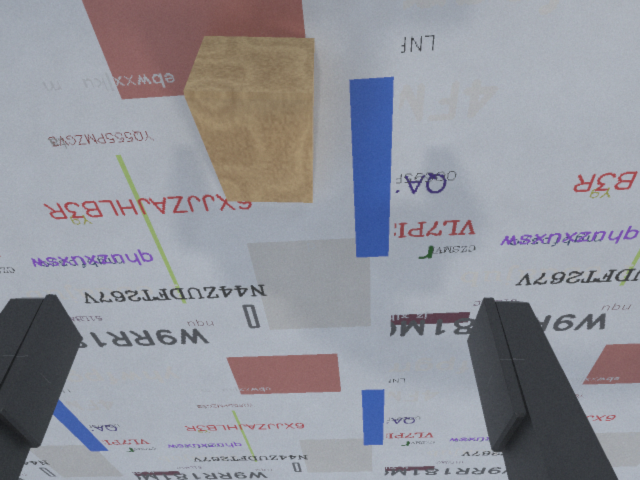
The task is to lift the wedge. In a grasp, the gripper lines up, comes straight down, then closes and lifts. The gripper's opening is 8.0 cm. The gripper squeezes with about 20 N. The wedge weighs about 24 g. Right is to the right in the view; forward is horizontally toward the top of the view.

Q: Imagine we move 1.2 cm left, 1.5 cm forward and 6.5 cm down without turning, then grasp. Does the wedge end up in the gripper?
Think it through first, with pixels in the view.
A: Open fingertips: [91, 82] and [390, 83]
Their height above the table: 2.9 cm
Way in: clear.
The fingers overlap it by 0.4 cm from their tips.
Width at the pads: 3.3 cm
Once gripped, the pads press on it head-on.
Weight: about 24 g
Center of mass: [261, 123], 2.1 cm horizontally from the middle of where it's gripped
The pads can hold that.
Answer: Yes

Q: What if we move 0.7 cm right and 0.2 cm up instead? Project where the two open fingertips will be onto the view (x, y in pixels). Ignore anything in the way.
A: [101, 323] and [509, 326]

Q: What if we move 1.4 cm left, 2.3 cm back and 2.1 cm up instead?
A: [6, 466] and [399, 470]

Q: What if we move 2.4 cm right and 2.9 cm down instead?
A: [215, 216] and [551, 218]
